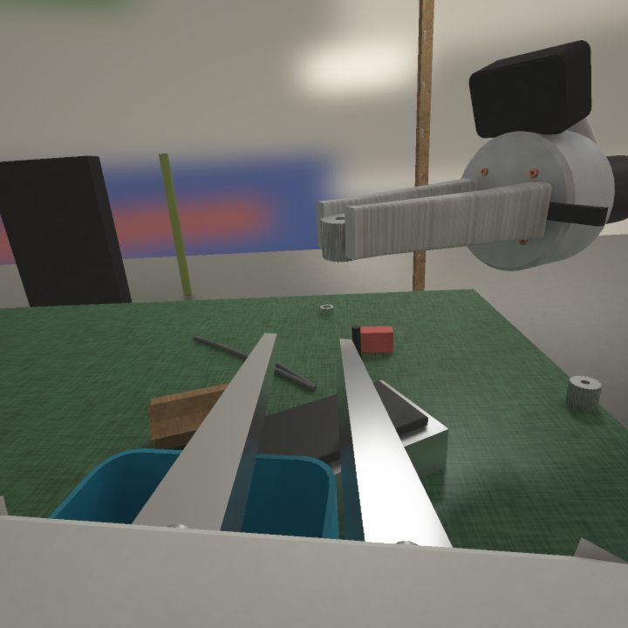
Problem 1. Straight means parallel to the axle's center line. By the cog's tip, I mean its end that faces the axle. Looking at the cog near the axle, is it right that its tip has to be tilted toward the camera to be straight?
Yes
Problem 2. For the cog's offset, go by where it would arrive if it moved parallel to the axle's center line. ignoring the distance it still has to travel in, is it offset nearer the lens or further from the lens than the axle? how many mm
nearer the lens, 6.7 mm
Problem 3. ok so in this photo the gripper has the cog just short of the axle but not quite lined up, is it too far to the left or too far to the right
too far to the left
